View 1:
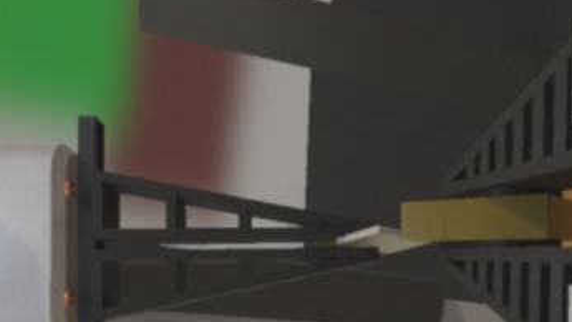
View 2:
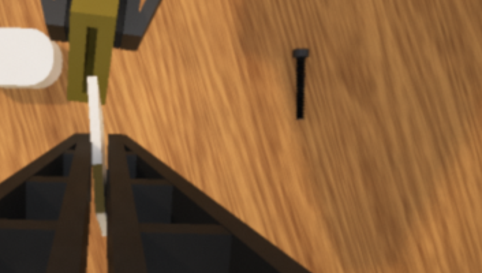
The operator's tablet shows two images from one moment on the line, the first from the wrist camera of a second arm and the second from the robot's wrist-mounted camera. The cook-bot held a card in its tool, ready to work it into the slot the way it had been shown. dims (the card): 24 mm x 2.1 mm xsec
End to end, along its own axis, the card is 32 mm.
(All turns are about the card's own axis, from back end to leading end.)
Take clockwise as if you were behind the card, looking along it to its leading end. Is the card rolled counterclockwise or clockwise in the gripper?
Counterclockwise
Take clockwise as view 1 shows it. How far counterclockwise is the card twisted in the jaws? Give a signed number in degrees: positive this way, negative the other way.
-4
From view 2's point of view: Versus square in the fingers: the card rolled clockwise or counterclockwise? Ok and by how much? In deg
4° counterclockwise
